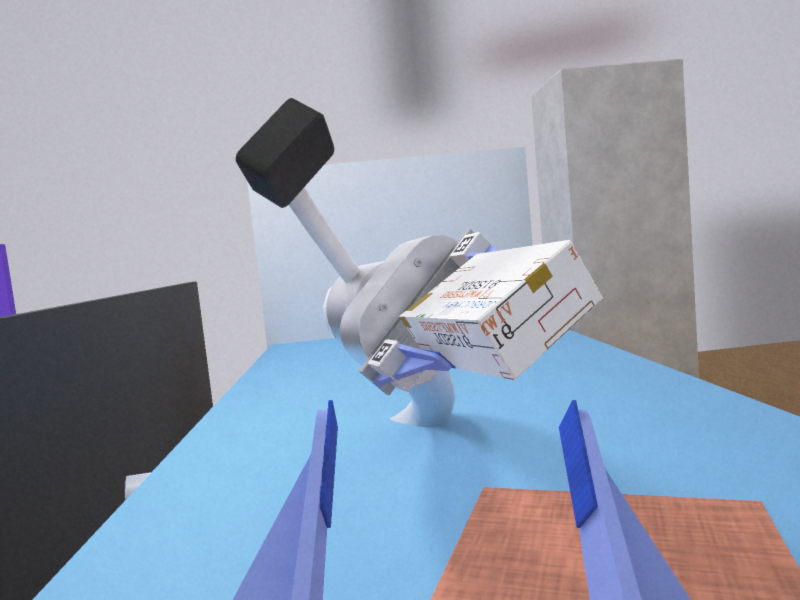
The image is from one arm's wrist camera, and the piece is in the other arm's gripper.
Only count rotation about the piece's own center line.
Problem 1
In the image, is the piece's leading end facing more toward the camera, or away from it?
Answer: Toward
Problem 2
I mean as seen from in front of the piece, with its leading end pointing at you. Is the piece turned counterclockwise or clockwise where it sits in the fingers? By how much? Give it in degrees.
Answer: 14° clockwise
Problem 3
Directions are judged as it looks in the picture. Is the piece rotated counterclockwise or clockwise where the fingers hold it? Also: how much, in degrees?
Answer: 14° clockwise
